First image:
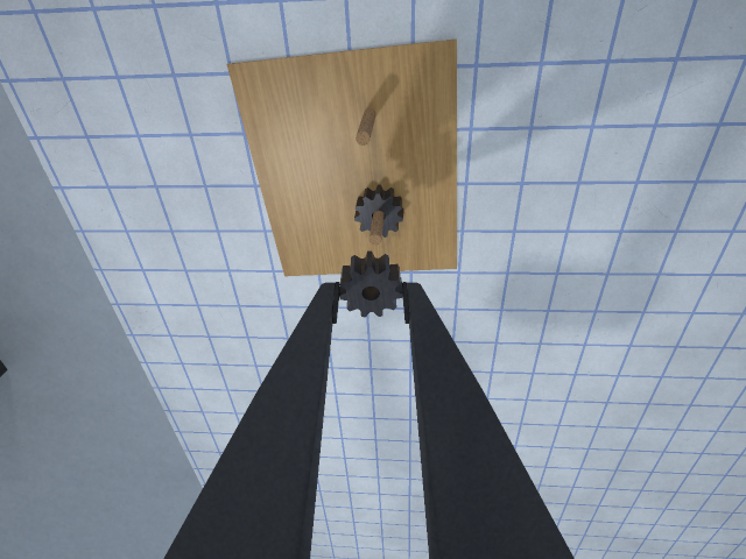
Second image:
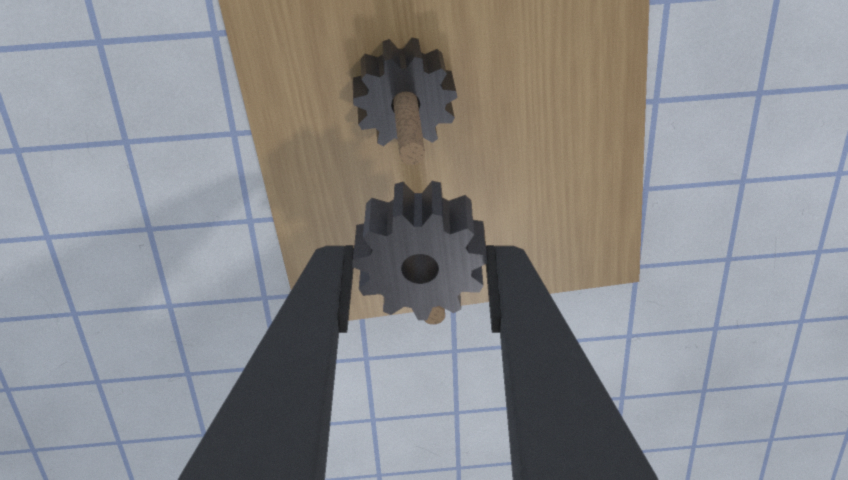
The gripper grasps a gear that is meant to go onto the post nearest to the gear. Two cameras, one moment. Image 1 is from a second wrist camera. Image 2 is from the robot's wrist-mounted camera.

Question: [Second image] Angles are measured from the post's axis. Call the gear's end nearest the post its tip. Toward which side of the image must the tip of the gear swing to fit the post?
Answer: Left
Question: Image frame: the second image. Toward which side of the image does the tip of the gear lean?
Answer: Right
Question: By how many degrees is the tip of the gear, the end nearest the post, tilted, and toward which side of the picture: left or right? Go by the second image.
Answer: 4° to the right
